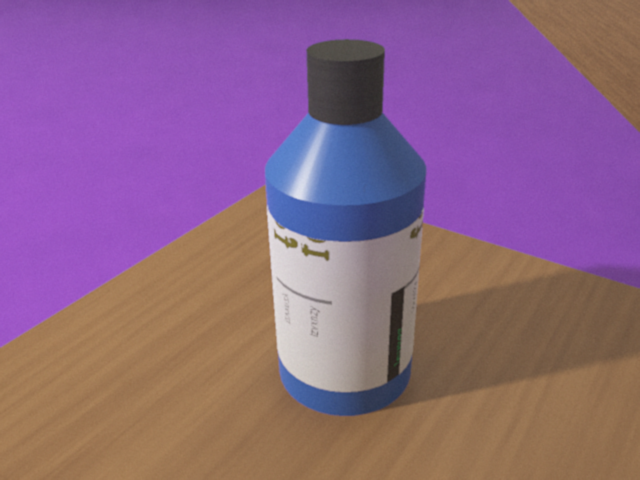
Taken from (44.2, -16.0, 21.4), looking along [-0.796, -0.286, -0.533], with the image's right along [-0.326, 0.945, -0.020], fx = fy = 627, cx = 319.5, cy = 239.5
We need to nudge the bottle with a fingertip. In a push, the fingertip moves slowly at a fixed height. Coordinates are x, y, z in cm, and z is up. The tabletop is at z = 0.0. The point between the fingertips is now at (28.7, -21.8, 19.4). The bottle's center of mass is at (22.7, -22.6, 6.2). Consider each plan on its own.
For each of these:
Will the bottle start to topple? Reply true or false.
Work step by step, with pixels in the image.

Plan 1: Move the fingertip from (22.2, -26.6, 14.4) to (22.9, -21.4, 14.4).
Center of mass: (345, 258)
Path: (250, 60) to (377, 76)
The push is 14.4 cm up, and the edge of the base is 3.2 cm past the center of mass.
Tipping takes table friction over about 0.2, and most tables have more.
Answer: true

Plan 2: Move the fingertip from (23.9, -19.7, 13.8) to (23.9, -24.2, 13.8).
Center of mass: (345, 258)
Path: (419, 105) to (294, 94)
The push is 13.8 cm up, and the edge of the base is 3.2 cm past the center of mass.
Tipping takes table friction over about 0.2, and most tables have more.
Answer: true
